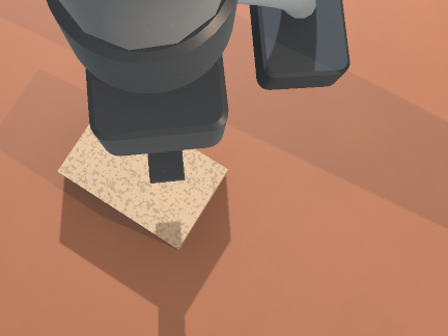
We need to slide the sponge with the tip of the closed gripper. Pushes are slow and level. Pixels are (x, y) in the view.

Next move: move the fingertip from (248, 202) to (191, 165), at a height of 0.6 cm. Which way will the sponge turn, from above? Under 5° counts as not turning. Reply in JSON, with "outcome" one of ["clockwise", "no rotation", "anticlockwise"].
{"outcome": "anticlockwise"}

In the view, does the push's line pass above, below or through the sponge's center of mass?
Above it

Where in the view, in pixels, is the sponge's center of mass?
(144, 172)

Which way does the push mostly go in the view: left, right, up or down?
left
